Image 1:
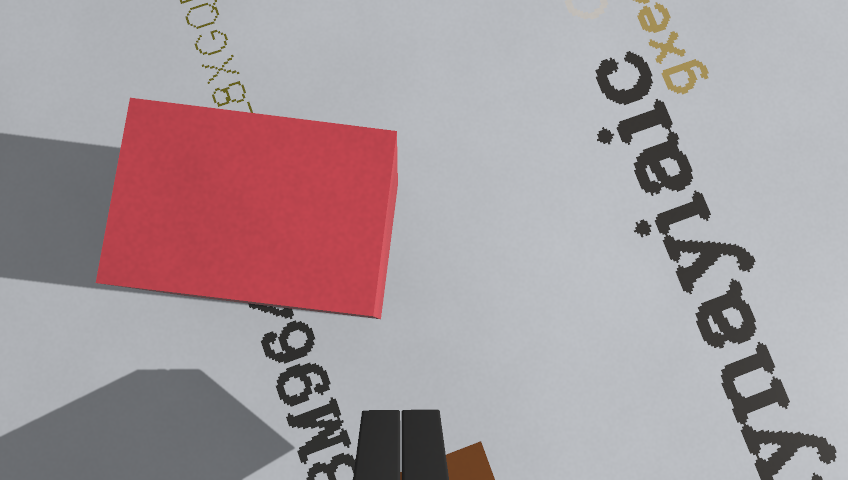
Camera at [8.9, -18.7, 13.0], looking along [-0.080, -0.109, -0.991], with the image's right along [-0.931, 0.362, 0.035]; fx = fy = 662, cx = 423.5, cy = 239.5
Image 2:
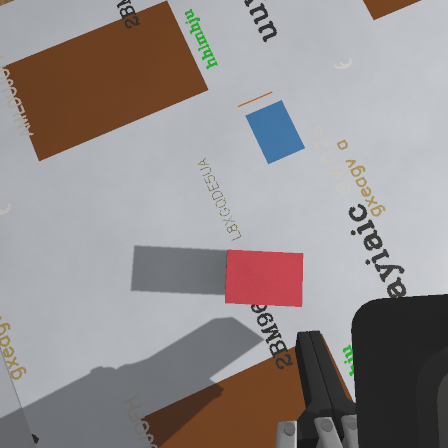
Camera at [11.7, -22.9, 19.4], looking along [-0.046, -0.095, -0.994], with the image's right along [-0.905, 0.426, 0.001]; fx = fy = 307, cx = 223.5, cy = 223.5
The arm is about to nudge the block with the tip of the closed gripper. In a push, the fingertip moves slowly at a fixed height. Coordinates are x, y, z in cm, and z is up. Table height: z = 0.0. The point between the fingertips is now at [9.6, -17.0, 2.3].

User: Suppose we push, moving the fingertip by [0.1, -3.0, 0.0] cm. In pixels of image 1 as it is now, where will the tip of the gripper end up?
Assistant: [330, 268]

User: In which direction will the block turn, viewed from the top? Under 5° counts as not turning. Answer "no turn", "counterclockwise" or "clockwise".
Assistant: counterclockwise
